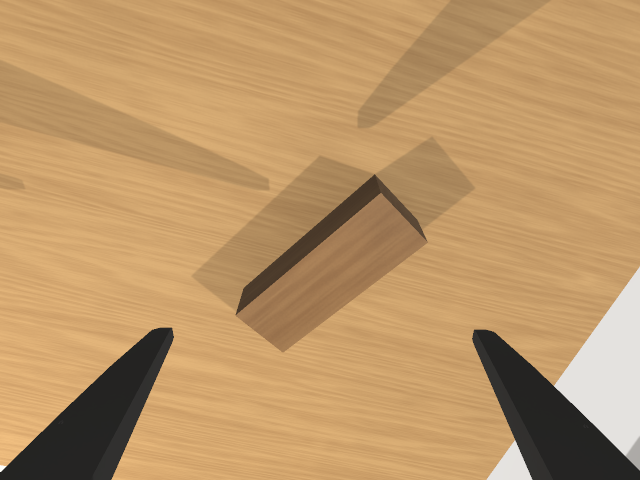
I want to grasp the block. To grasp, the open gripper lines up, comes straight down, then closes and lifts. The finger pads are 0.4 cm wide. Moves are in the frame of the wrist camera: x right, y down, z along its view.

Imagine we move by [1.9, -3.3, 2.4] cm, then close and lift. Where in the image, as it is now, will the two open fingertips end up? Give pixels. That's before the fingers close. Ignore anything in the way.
[249, 223] and [501, 224]

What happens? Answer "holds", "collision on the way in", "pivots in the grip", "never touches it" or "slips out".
never touches it
